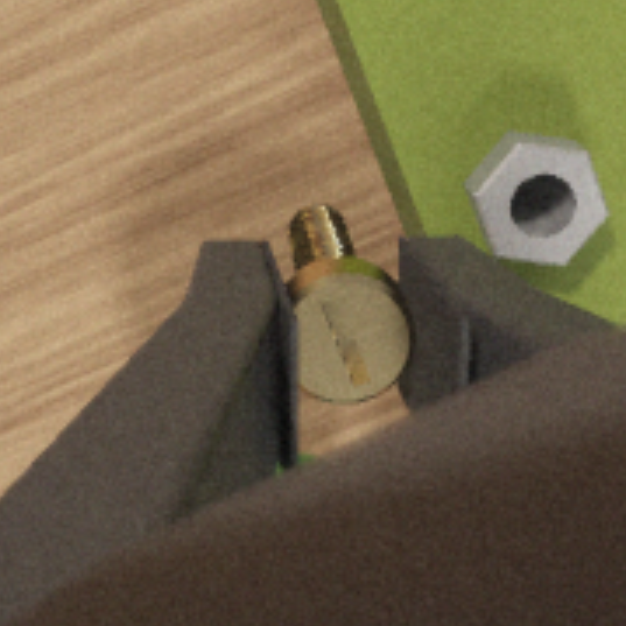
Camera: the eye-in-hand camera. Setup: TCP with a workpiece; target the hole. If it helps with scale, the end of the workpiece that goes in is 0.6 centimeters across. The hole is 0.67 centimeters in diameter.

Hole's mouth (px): [543, 206]
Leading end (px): [317, 231]
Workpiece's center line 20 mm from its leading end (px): [335, 300]
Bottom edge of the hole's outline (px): [541, 237]
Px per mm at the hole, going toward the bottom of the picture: 9.6
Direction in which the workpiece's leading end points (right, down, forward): [0.04, -0.27, 0.96]
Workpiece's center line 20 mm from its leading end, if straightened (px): [341, 292]
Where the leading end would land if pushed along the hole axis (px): [312, 220]
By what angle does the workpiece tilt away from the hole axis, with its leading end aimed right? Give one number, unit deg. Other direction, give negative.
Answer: +2
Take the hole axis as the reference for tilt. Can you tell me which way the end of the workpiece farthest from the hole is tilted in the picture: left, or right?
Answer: Left
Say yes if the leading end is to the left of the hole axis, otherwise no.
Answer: Yes
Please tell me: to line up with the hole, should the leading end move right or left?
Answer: Right
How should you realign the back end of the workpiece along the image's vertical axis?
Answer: Tilt it up
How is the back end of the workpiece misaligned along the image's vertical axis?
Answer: Tilted down
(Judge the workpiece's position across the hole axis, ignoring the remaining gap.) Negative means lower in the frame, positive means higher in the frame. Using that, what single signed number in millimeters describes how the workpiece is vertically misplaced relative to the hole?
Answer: -1.5 mm
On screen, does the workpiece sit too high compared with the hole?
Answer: No
